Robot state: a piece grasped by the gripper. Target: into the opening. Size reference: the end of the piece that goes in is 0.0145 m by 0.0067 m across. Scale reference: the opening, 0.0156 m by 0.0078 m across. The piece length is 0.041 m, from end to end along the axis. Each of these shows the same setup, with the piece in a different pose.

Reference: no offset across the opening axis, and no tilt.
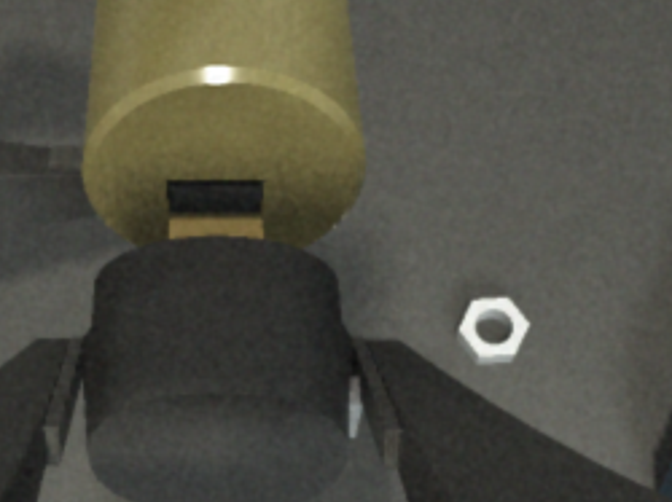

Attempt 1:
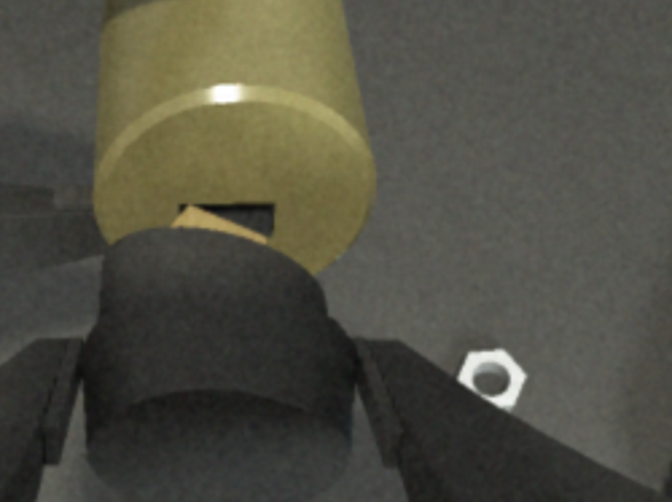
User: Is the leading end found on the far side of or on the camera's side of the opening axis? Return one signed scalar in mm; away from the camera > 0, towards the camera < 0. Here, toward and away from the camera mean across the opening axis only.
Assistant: -1.9
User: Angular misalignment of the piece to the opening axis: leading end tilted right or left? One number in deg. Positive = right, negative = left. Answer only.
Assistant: 2
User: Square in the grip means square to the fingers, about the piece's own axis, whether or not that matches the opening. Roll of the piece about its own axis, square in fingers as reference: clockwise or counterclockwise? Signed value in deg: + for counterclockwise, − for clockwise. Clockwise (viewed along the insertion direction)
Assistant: -32
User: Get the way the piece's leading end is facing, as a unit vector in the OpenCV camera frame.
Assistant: [0.02, -0.82, 0.58]
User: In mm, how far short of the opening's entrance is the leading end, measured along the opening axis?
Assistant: 4.4 mm
